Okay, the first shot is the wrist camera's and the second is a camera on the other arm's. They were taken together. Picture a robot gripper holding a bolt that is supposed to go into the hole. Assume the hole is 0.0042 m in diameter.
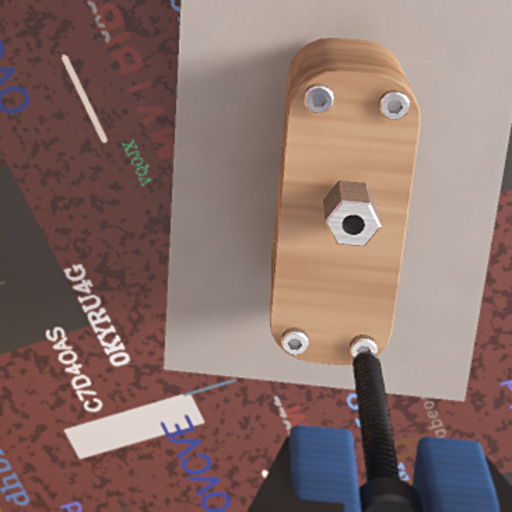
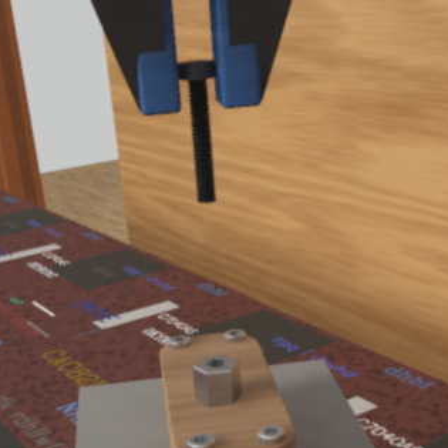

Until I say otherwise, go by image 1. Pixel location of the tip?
(366, 362)

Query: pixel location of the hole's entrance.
(353, 224)

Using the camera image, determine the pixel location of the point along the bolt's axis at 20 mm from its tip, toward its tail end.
(383, 483)

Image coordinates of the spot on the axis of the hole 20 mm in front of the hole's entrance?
(364, 290)

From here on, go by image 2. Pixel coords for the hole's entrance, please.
(216, 363)

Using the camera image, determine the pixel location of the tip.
(206, 201)

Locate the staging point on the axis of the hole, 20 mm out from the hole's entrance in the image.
(208, 273)

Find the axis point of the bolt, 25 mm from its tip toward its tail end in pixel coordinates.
(196, 64)

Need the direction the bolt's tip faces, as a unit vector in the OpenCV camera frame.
[0.06, 0.88, 0.48]

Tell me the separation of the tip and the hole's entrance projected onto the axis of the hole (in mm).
34 mm

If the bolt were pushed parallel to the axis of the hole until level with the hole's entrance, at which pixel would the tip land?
(219, 359)

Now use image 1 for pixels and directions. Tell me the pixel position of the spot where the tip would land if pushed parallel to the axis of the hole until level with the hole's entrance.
(347, 233)

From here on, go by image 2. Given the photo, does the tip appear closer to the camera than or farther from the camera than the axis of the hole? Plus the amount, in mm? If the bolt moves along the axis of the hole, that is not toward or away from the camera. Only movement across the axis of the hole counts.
farther, 2 mm

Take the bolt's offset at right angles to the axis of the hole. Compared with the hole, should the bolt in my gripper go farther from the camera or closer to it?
It should go closer to the camera.

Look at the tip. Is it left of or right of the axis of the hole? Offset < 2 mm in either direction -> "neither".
neither

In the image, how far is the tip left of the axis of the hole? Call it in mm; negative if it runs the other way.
-1

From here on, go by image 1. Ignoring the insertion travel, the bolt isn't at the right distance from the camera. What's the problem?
It's too far from the camera.

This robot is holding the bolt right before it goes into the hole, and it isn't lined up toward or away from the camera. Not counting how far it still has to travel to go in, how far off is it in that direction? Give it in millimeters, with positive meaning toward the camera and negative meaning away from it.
-2 mm

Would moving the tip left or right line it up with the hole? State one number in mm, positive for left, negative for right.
-1

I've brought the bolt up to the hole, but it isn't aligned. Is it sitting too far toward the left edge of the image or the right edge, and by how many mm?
The left edge, 1 mm
